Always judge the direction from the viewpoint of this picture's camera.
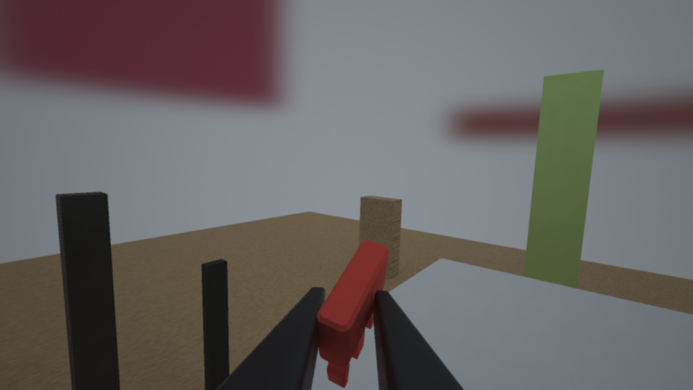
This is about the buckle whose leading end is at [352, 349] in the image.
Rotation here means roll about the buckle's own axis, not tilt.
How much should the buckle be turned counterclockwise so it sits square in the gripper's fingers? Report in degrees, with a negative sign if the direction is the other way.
23
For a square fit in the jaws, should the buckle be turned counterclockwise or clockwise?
counterclockwise
